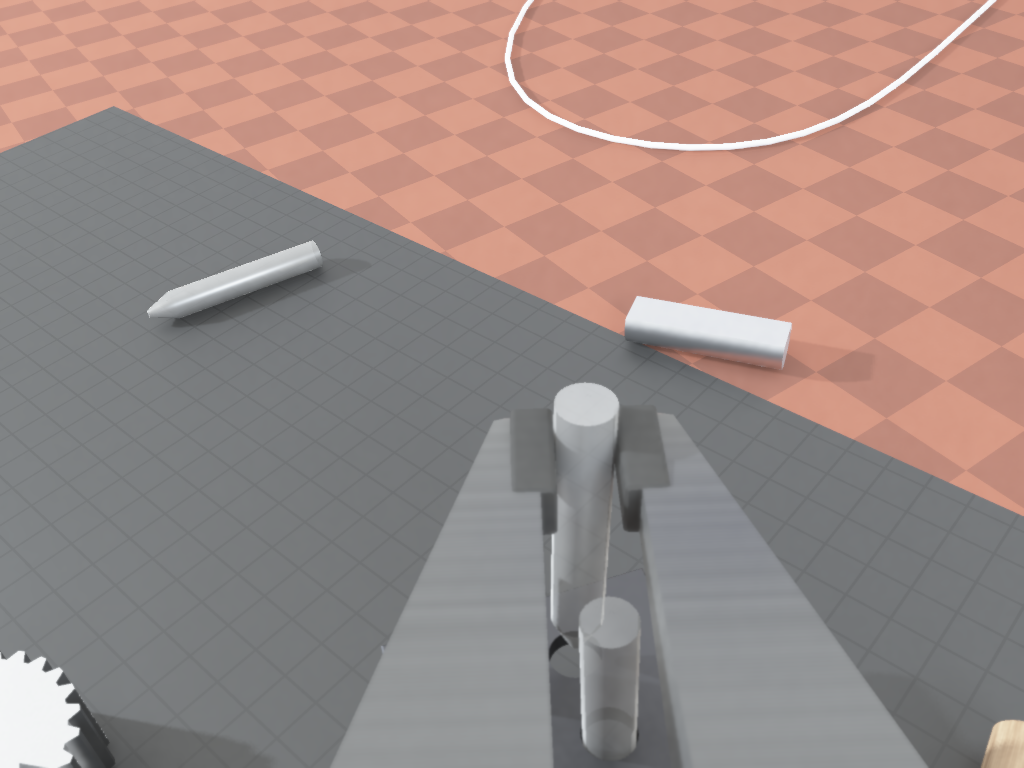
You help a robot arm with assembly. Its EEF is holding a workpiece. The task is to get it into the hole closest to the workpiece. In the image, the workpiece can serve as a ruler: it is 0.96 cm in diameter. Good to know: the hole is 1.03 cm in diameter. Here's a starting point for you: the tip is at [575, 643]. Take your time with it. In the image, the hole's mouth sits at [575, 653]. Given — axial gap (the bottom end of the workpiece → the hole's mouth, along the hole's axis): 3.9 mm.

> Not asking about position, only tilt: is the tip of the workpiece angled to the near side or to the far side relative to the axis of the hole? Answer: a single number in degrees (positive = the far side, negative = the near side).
0
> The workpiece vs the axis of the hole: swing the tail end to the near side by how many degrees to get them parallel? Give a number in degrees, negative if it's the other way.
0
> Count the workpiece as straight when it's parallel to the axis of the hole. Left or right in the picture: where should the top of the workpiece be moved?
Left
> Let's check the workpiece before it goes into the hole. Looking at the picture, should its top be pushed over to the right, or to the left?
Left
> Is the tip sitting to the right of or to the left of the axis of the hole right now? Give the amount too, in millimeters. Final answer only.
0.2 mm right
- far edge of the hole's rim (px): [574, 630]
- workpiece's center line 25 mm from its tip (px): [579, 557]
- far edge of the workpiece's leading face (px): [575, 637]
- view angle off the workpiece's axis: 35°
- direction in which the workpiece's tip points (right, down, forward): [0.02, 0.76, 0.65]
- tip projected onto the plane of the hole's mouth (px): [576, 655]
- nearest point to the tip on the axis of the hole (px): [574, 641]
